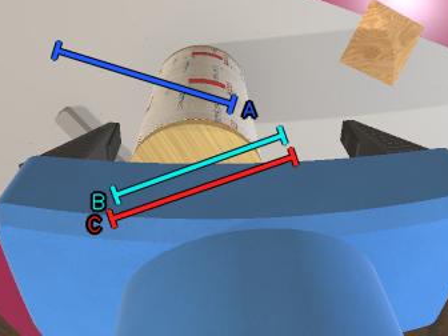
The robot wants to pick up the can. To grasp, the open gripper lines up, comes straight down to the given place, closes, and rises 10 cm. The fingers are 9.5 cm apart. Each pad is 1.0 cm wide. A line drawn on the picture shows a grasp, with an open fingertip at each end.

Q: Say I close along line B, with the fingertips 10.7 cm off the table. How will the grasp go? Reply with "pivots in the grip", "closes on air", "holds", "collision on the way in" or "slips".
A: holds
